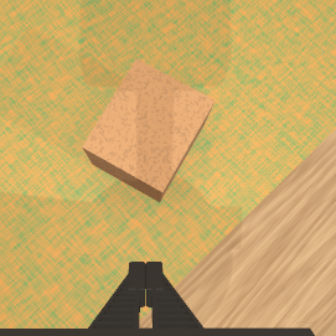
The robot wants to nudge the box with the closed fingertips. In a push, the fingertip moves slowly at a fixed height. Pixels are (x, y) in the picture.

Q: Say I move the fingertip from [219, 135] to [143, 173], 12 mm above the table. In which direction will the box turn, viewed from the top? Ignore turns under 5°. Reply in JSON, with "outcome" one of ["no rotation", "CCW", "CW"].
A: {"outcome": "CW"}

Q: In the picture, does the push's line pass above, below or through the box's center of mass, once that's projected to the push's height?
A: Below it

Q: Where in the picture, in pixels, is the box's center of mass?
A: [148, 135]

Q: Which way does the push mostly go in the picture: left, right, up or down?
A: left
